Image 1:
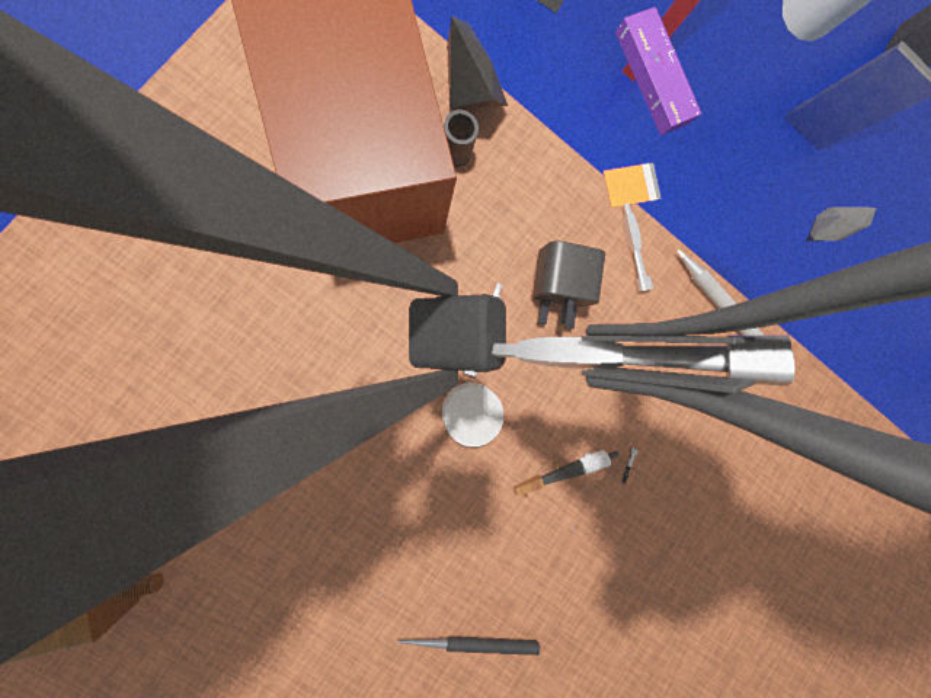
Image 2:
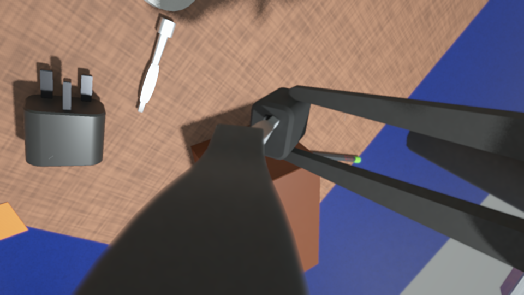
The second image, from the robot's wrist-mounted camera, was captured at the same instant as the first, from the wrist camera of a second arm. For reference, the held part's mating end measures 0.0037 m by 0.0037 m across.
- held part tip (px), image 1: (495,350)
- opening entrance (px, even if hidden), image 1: (498,350)
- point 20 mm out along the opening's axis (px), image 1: (557,352)
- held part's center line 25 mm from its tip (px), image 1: (572,353)
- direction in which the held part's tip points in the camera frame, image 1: [-0.85, 0.00, 0.53]
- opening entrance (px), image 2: (268,119)
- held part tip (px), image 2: (274,121)
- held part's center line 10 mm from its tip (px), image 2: (266,128)
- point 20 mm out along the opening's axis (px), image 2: (248,134)
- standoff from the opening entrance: 0.2 mm
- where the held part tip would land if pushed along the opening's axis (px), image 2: (274,121)
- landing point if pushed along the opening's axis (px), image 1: (494,350)
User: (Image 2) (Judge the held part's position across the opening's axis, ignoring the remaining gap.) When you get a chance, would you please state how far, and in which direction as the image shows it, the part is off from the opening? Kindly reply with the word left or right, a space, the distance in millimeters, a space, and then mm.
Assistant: right 2.8 mm
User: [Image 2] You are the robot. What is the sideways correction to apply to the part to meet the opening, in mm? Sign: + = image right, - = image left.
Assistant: -2.8 mm
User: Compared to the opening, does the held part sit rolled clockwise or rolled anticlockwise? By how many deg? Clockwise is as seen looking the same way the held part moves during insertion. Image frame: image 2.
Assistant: Unclear from this view: somewhere between 31 degrees clockwise and 1 degree clockwise. A closer look or another angle would help.
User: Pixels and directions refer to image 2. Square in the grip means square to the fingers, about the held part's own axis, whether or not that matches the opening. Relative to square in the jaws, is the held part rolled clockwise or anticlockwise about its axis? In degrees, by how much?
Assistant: Unclear from this view: probably between 40 degrees clockwise and 11 degrees clockwise. A closer look or another angle would help.
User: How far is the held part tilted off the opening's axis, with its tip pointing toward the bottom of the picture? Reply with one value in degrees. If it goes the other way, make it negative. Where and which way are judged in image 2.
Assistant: 0
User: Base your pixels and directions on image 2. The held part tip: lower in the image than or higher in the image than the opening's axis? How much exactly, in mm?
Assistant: 0.6 mm lower
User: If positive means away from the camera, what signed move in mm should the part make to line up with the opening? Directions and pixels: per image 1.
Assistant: +2.8 mm
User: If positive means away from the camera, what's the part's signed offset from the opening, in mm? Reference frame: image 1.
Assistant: -2.8 mm
